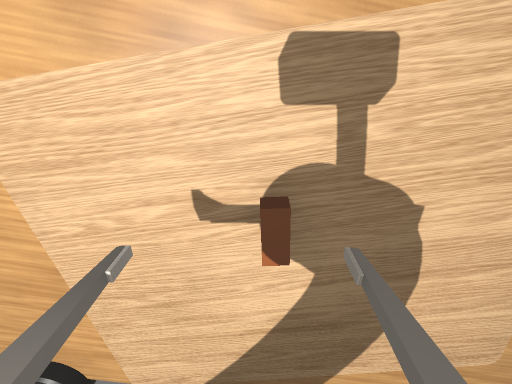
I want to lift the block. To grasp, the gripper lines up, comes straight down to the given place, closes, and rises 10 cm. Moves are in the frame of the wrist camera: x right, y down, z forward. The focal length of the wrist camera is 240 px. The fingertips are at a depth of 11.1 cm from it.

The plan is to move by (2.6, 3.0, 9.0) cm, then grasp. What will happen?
It's held firmly, and lifts cleanly.

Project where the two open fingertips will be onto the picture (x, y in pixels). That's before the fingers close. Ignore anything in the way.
(217, 260) and (335, 261)

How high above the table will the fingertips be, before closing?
1.3 cm

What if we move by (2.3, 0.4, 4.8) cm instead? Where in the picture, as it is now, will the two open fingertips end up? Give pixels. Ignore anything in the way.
(203, 237) and (351, 238)
